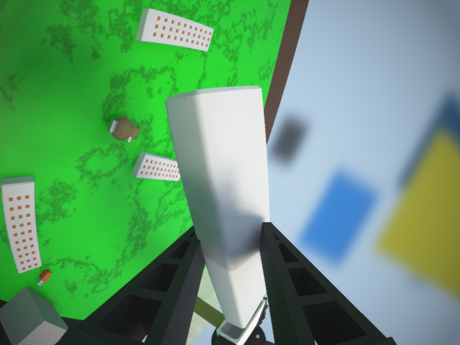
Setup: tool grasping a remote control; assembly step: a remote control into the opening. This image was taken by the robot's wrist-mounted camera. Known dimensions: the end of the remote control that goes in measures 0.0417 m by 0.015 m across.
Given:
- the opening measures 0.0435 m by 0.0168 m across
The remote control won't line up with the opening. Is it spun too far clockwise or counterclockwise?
It's spun 2° too far counterclockwise.
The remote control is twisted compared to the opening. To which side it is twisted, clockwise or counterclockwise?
Counterclockwise
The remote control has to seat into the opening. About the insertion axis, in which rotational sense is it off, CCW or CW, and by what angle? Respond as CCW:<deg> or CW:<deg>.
CCW:2
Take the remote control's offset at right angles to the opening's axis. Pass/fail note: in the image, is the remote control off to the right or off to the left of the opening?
Off to the right
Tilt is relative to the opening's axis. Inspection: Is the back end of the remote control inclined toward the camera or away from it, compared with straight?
The back end is inclined 4° away from the camera.
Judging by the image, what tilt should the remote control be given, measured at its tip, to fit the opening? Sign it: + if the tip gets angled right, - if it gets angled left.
-9°
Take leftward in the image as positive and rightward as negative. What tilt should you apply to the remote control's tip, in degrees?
9°
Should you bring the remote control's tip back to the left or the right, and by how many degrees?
The left, 9°
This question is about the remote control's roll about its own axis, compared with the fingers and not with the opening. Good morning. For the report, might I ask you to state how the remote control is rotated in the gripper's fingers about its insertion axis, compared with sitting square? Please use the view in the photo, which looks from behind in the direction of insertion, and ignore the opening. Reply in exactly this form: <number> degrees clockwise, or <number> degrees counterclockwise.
29 degrees clockwise
